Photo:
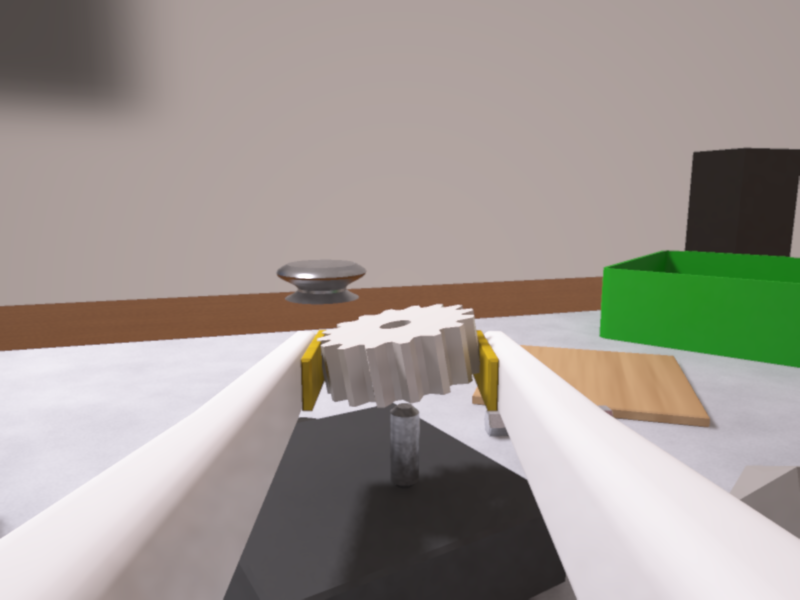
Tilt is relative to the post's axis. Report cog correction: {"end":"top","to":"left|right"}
{"end":"top","to":"right"}

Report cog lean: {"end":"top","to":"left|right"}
{"end":"top","to":"left"}
